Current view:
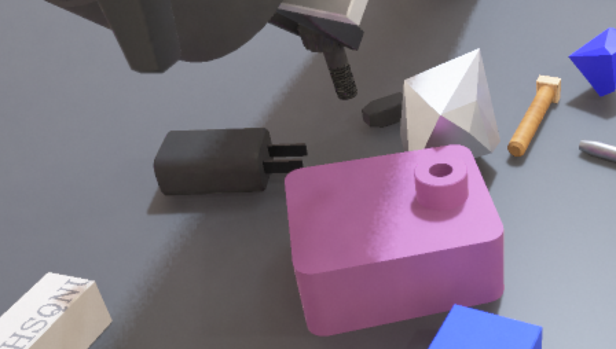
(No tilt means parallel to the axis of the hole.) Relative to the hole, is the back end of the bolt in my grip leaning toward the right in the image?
No
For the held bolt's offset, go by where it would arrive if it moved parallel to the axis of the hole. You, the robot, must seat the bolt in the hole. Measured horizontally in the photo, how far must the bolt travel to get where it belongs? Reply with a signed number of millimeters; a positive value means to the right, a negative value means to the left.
+31.3 mm
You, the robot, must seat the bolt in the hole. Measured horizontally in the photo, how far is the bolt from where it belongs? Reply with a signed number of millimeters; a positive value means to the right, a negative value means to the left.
-31.3 mm
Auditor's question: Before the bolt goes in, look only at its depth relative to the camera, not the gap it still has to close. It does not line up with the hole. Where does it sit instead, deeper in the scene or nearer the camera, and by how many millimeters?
Deeper in the scene, 27.1 mm
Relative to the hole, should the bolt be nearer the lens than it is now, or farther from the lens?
Nearer
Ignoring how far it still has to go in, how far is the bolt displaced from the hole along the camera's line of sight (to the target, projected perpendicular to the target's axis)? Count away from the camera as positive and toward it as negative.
+27.1 mm
